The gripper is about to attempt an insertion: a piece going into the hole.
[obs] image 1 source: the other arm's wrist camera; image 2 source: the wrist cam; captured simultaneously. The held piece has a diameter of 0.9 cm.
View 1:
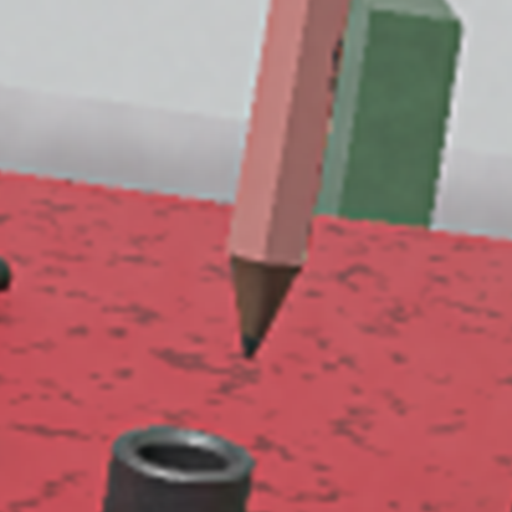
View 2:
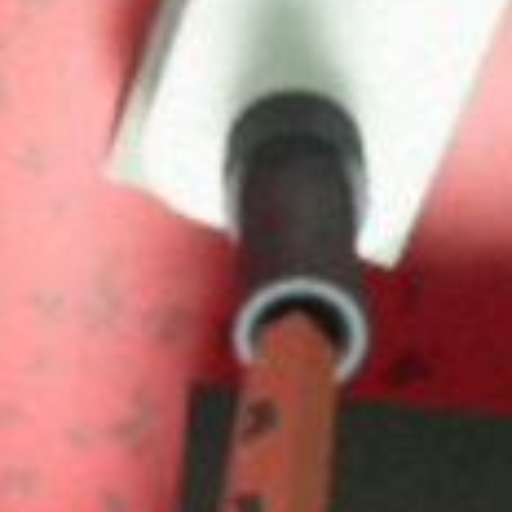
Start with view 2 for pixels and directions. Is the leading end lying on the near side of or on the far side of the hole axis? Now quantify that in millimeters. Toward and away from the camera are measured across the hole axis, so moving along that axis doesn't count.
Near side, 7 mm

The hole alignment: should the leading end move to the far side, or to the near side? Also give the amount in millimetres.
Far side, 7 mm

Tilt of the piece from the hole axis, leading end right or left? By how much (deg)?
Right, 4°

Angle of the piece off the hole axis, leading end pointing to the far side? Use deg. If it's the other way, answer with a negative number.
6
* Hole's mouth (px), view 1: (184, 450)
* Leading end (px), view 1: (248, 360)
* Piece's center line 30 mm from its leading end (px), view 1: (299, 67)
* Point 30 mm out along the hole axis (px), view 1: (228, 161)
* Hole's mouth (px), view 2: (300, 337)
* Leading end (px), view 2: (298, 316)
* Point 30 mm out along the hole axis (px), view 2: (306, 491)
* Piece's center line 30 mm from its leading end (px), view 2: (280, 448)
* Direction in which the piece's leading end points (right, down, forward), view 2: [0.07, -0.36, 0.93]
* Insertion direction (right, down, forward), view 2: [0.00, -0.45, 0.89]
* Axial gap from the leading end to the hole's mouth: 9 mm
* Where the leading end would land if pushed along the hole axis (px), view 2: (297, 276)
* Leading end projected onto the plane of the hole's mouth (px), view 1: (235, 439)

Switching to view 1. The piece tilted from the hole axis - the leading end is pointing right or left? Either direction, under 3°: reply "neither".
neither

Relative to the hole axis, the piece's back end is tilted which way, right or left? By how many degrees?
Right, 1°
